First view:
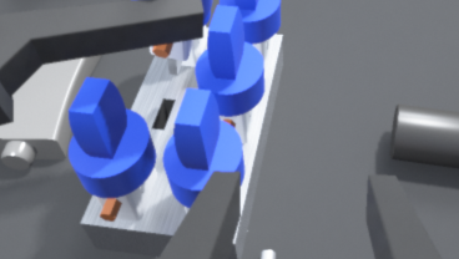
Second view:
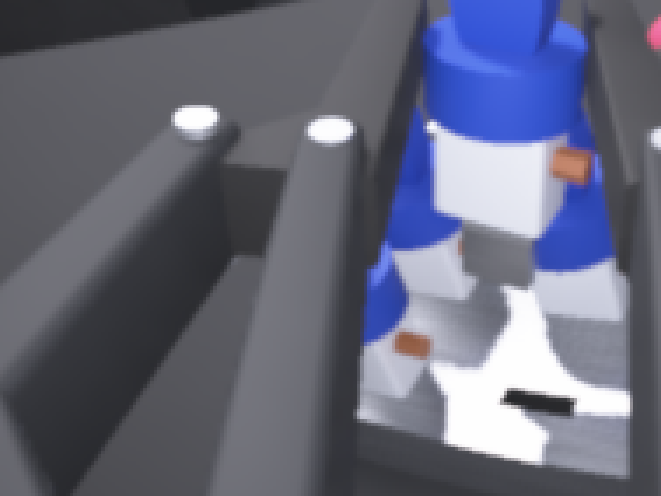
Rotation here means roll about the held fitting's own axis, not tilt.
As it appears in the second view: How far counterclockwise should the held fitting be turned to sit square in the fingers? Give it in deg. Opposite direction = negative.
+23.6
